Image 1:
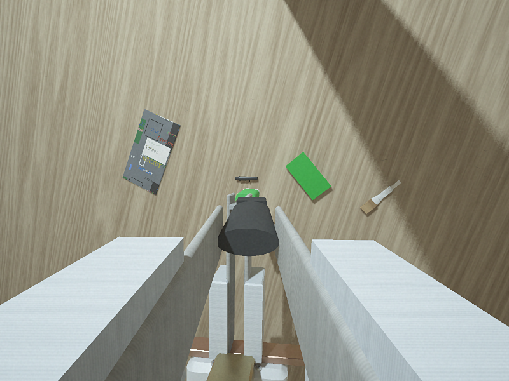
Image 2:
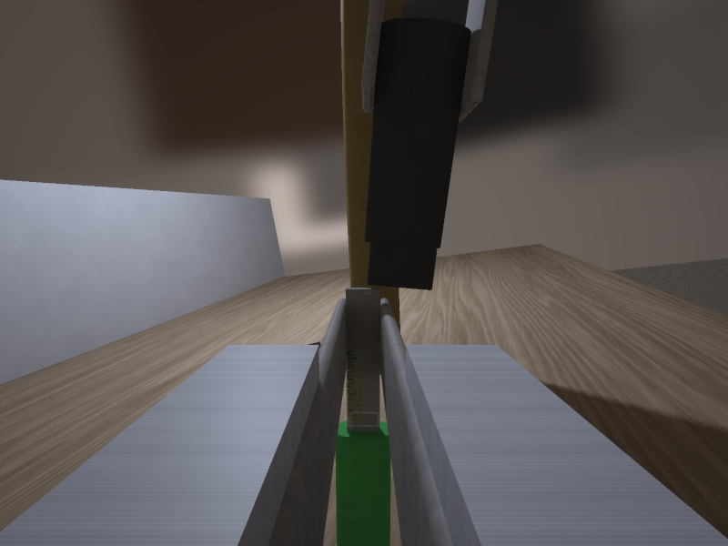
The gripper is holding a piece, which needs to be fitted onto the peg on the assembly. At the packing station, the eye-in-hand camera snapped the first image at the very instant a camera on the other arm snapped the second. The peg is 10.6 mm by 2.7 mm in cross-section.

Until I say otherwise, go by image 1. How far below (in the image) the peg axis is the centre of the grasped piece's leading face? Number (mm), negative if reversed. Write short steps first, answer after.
Leading end at (251, 205), peg at (236, 207)
Gap along the axis ≈ 1.1 mm
Pushed straight on, it lands at (252, 205)
Its miss has a component of 2.8 px toward the top of the picture
Scale that way ≈ 1.41 px/mm
Offset = 2.8 / 1.41 = 2.0 mm
So: -2.0

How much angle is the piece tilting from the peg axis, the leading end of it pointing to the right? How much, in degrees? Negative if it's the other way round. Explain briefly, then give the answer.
Leading end at (251, 205)
50 mm back along its center line: (249, 226)
If it were straight, that would be at (240, 221)
The difference has a component of 8.6 px to the right
At about 2.04 px/mm, that's 8.6 / 2.04 = 4.2 mm
Its tail end leans asin(4.2 / 50) = 5° that way, so its leading end points to the left
So: -5

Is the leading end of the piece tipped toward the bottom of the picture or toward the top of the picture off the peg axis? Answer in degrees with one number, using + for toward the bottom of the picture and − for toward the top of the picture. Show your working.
Leading end at (251, 205)
50 mm back along its center line: (249, 226)
If it were straight, that would be at (240, 221)
The difference has a component of 4.9 px toward the bottom of the picture
At about 2.01 px/mm, that's 4.9 / 2.01 = 2.4 mm
Its tail end leans asin(2.4 / 50) = 3° that way, so its leading end points toward the top of the picture
So: -3

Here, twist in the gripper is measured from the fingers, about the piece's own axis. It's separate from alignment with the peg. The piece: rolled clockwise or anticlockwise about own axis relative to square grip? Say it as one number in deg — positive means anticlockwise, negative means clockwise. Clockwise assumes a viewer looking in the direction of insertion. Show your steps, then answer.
Across its leading end, its midline runs from (237, 205) to (265, 205)
Square in the fingers, that would run from (237, 205) to (265, 205)
So it's rolled about 0°
So: 0

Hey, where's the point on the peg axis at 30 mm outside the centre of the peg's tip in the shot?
(227, 216)

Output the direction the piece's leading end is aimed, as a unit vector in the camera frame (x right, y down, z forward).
[0.01, -0.14, 0.99]

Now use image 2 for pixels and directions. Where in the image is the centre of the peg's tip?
(363, 288)

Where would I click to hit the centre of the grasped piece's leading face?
(398, 283)

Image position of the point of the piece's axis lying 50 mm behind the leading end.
(416, 113)

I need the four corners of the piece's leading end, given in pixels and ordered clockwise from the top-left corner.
(367, 277), (426, 282), (432, 290), (367, 285)

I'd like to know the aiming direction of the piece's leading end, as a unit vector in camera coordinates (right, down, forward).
[-0.08, 0.98, 0.19]

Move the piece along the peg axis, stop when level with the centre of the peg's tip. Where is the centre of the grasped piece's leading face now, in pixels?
(398, 287)

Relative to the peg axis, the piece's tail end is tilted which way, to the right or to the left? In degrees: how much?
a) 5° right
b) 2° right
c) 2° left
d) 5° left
a

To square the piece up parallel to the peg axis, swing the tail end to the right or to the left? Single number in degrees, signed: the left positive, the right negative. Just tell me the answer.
5
